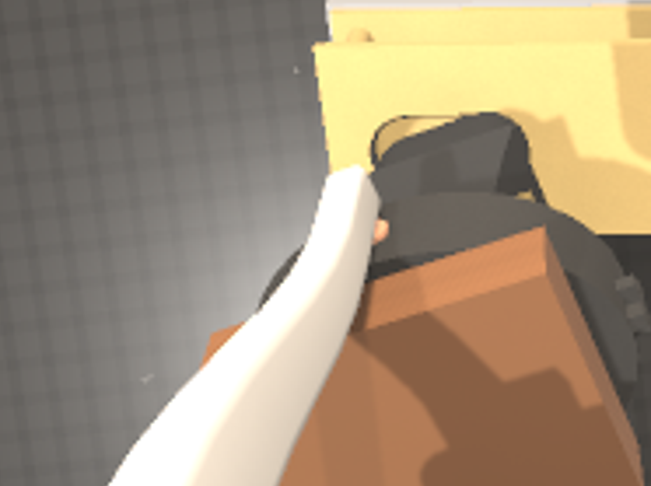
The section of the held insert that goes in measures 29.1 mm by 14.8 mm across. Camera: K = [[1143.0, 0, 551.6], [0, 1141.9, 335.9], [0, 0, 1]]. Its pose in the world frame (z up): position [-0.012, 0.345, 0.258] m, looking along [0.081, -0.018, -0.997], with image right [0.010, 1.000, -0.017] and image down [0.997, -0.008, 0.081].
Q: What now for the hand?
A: Swing the held insert's back end 3° to the left and 2° toward the viewer, pivoting on its tip. Turn it 19° clockwise, as seen from its back end. Move the held insert 1.0 mm to the left and 6.9 mm away from the viewer. Then slide it straight in.
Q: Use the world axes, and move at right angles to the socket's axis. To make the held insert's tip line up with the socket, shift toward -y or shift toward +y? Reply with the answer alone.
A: -y
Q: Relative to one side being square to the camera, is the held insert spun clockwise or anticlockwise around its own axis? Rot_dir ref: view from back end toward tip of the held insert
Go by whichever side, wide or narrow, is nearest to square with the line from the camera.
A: Anticlockwise
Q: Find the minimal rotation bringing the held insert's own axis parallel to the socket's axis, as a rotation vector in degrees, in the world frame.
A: [2, -3, -1]
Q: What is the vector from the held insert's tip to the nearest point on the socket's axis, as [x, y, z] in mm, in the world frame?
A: [5.6, -2.5, -3.3]
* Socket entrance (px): [448, 154]
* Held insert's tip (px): [453, 157]
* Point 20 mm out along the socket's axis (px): [439, 203]
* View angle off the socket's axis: 27°
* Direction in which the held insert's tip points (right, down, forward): [-0.03, -0.61, 0.79]
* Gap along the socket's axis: 14.3 mm
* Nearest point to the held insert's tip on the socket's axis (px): [442, 188]
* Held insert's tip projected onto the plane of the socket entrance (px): [459, 124]
